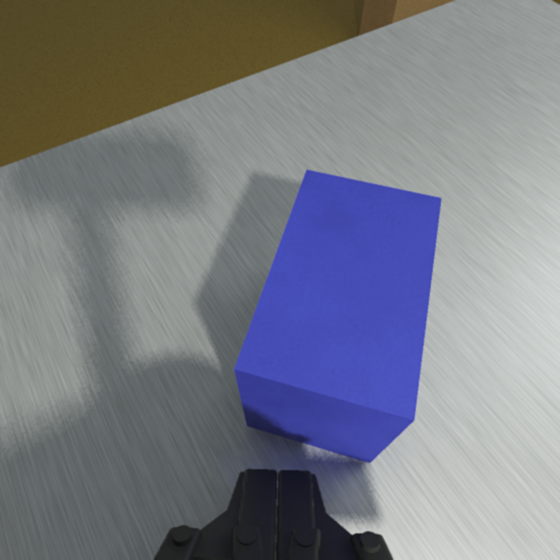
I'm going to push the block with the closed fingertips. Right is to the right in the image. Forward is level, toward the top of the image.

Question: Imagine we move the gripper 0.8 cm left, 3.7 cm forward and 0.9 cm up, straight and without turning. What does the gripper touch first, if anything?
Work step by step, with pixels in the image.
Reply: Path of the gripper's tip: (277, 493) to (254, 362)
Height above the table: 2.5 cm to 3.4 cm
After 1.6 cm, a finger hits the block at (295, 412).
Answer: The block
